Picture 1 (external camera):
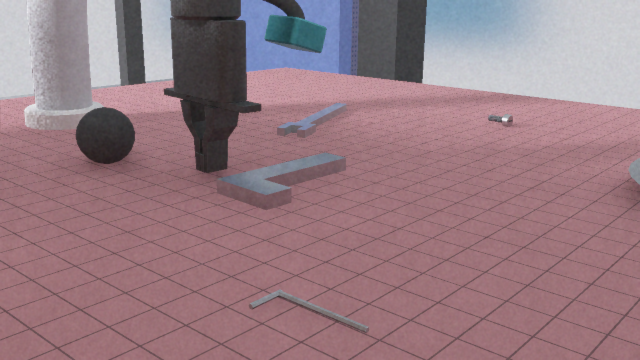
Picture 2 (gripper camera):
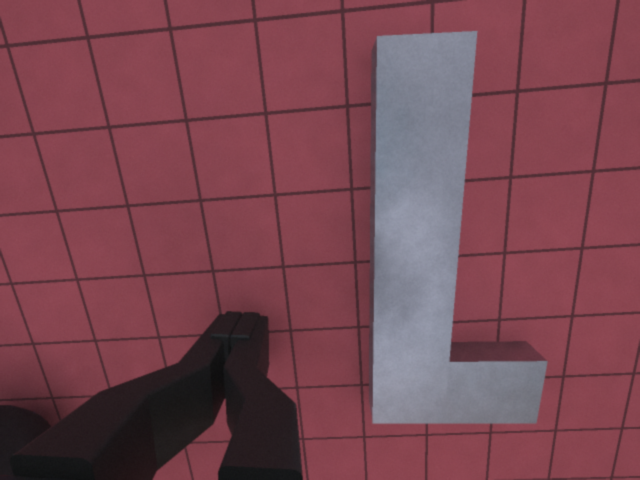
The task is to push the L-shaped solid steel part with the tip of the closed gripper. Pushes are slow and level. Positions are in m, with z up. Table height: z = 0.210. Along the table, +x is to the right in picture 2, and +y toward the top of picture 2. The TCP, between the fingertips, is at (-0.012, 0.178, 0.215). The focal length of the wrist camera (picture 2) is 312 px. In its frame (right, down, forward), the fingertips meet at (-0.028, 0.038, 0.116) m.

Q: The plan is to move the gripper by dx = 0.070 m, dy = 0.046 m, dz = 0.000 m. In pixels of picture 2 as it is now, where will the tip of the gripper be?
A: (447, 220)

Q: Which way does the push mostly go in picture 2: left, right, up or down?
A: right

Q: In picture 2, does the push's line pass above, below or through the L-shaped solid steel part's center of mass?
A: Above it

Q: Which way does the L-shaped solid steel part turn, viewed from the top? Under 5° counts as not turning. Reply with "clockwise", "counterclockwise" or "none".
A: clockwise

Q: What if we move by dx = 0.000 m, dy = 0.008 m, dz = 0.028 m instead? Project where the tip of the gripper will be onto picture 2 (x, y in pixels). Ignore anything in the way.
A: (216, 372)
